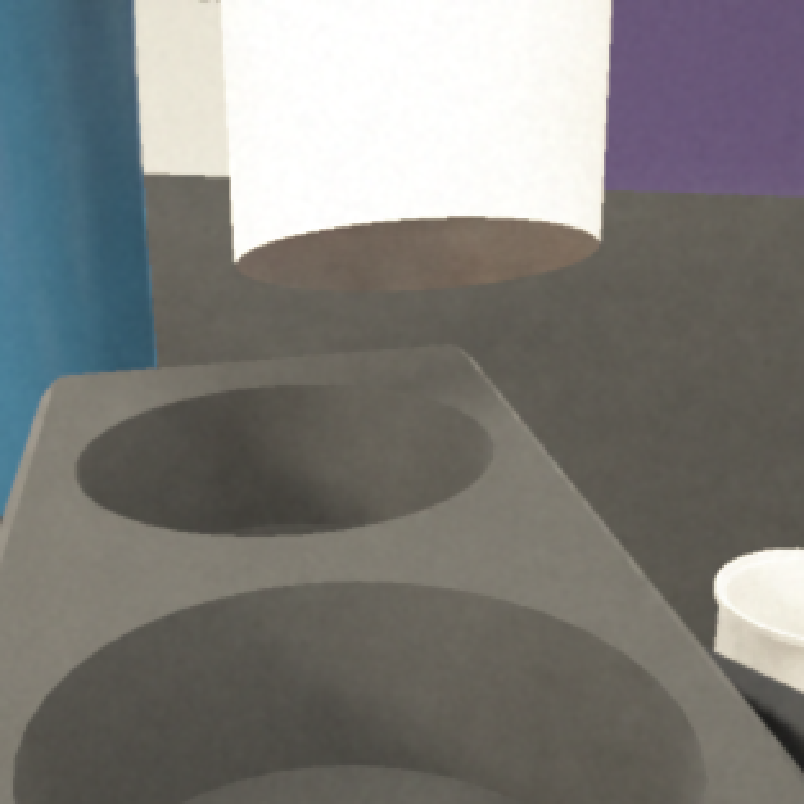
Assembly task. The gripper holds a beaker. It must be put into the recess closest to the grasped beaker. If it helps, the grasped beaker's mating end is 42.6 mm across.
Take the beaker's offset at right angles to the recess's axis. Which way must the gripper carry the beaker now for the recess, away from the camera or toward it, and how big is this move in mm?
Toward the camera, 11.3 mm.
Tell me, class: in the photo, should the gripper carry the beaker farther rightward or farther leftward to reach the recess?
It should carry it farther leftward.
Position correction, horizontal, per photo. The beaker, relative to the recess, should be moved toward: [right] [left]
Left
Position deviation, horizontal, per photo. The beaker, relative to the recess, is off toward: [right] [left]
Right
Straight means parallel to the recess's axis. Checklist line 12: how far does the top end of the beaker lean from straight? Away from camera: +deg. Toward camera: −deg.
23°
